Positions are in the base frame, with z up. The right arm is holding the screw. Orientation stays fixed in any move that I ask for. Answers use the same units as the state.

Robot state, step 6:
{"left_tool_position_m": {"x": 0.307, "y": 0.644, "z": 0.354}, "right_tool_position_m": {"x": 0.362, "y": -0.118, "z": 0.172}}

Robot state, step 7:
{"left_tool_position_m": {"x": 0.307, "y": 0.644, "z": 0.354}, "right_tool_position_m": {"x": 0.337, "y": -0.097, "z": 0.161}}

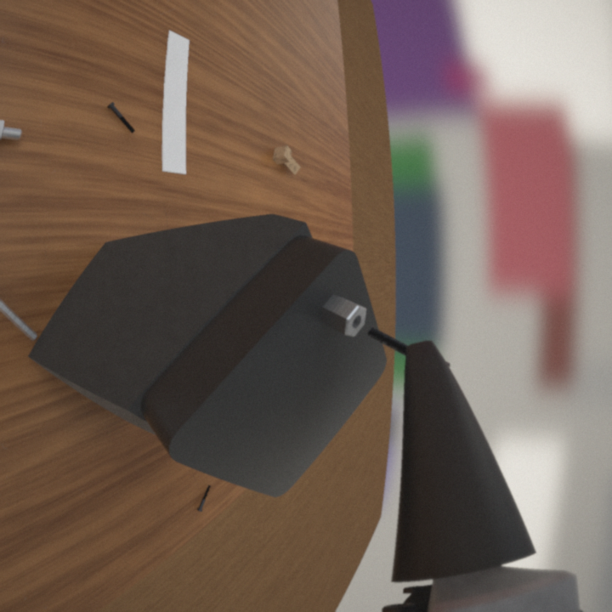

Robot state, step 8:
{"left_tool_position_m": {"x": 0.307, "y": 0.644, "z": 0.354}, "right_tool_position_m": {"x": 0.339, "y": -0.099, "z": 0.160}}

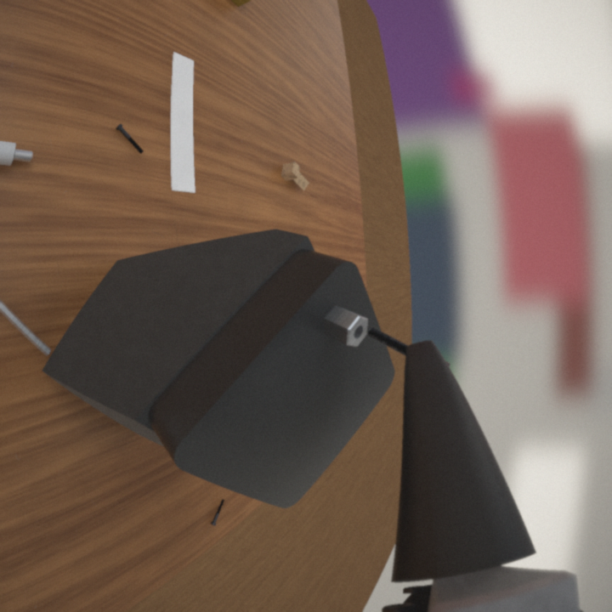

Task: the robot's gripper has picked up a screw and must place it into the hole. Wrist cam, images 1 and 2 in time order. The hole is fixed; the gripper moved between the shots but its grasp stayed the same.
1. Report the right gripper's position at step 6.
{"x": 0.362, "y": -0.118, "z": 0.172}
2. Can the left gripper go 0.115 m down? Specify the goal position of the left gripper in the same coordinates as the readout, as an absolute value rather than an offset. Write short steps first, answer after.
Now at {"x": 0.307, "y": 0.644, "z": 0.354}
Move by {"x": 0.000, "y": 0.000, "z": -0.115}
x: 0.307 + 0.000 = 0.307
y: 0.644 + 0.000 = 0.644
z: 0.354 - 0.115 = 0.239
Final answer: {"x": 0.307, "y": 0.644, "z": 0.239}
